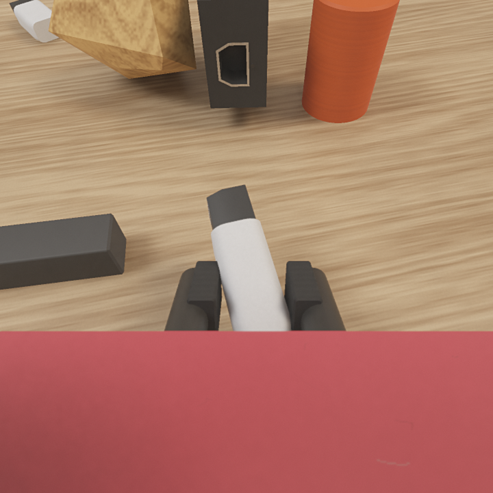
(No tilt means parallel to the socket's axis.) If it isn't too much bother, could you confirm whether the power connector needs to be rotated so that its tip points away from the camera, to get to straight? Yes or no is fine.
Yes
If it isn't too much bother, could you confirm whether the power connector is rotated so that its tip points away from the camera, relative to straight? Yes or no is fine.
No
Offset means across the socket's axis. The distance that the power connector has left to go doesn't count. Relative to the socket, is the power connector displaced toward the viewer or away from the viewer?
Toward the viewer
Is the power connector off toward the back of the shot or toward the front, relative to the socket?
Toward the front
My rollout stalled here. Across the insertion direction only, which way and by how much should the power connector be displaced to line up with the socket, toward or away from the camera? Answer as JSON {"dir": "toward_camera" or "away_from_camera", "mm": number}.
{"dir": "away_from_camera", "mm": 0.7}
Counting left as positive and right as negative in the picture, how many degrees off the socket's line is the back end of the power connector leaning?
-15.4°
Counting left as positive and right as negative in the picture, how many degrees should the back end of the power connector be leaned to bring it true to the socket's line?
15.4°
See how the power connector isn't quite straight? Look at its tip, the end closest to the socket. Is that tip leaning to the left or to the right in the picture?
Left
